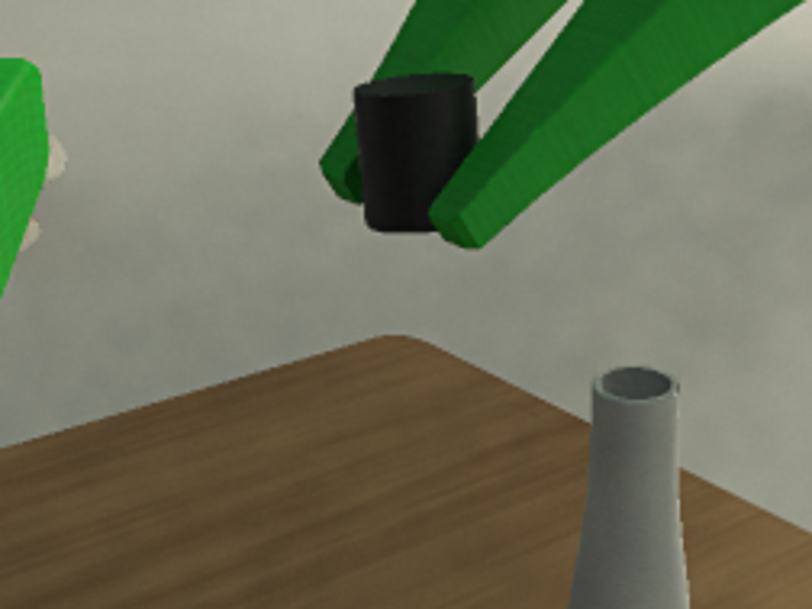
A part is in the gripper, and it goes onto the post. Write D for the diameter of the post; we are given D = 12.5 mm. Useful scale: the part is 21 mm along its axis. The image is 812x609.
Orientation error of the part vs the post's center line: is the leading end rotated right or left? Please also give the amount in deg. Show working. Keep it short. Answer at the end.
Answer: Leading end at (426, 219)
20 mm back along its center line: (414, 90)
If it were straight, that would be at (425, 94)
The difference has a component of 12.9 px left
At about 6.67 px/mm, that's 12.9 / 6.67 = 1.9 mm
Its back end leans asin(1.9 / 20) = 5° that way, so its leading end points right
Answer: 5° right
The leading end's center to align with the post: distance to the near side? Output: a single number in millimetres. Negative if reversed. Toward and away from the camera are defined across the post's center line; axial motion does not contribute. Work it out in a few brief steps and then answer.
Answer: Leading end at (426, 219), post at (635, 383)
Gap along the axis ≈ 13.6 mm
Pushed straight on, it lands at (426, 302)
Its miss has a component of 78.0 px to the far side
Scale that way ≈ 2.86 px/mm
Offset = 78.0 / 2.86 = 27.3 mm
Answer: 27.3
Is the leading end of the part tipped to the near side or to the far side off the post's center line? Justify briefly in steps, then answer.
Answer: If it were straight, the part would be seen about 69° from end-on
It's seen about 77° from end-on
Its back end leans 77 - 69 = 8° to the far side, so its leading end points to the near side
Answer: near side
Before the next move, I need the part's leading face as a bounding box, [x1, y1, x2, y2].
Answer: [365, 205, 485, 234]
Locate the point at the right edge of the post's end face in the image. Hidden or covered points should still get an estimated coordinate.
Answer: (680, 383)
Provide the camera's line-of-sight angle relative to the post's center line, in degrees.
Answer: 64
